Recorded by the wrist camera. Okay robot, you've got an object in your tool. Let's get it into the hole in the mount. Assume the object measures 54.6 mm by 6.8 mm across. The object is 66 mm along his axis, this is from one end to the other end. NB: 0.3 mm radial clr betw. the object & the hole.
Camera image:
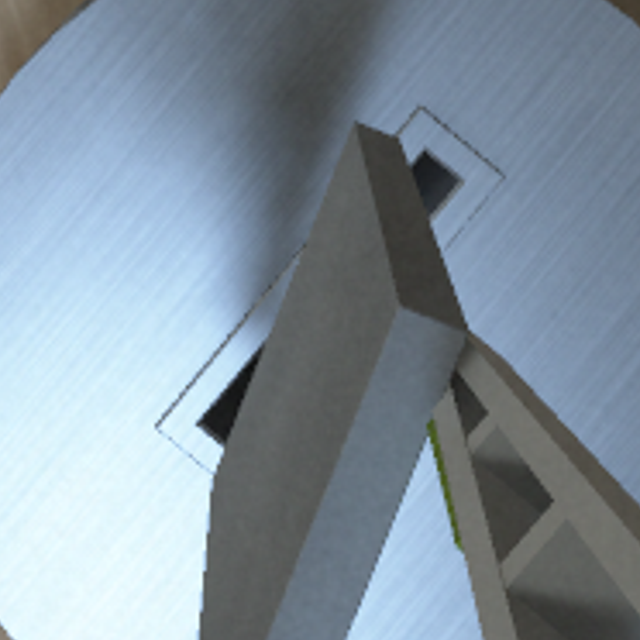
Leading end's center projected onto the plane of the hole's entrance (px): (296, 257)
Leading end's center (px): (305, 309)
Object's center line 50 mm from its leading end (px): (317, 502)
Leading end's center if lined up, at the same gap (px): (343, 359)
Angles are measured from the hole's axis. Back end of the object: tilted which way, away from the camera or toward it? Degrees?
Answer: Away from the camera, 2°
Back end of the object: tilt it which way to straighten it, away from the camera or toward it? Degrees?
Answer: Toward the camera, 2°
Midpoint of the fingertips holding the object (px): (301, 527)
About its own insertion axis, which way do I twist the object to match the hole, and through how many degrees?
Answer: Clockwise, through 19 degrees.
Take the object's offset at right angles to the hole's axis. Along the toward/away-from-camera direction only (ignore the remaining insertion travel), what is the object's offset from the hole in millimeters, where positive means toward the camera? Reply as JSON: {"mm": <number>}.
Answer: {"mm": 8.0}
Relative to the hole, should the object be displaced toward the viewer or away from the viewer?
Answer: Away from the viewer
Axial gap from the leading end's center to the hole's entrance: 22.7 mm
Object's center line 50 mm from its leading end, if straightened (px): (334, 484)
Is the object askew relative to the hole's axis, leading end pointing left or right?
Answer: Right
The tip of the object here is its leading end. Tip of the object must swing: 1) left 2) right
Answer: 1
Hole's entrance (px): (331, 302)
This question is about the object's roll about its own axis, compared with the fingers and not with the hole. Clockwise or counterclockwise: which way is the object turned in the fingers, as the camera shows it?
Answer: counterclockwise
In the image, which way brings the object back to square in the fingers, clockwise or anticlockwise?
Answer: clockwise
